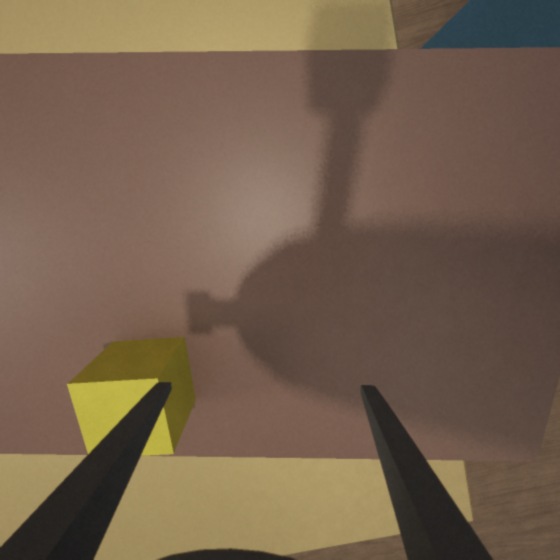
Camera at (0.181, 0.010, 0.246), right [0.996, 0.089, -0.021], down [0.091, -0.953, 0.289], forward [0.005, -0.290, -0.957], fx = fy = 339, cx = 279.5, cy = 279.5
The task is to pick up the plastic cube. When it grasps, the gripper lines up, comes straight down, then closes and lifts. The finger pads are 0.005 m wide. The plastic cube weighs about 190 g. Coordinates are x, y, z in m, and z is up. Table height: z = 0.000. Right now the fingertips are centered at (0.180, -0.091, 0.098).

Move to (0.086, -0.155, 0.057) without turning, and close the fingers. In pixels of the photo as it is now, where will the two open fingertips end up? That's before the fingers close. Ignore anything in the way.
(53, 419) and (193, 421)

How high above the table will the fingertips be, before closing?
0.057 m

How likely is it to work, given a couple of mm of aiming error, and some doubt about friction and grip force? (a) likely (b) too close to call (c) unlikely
b
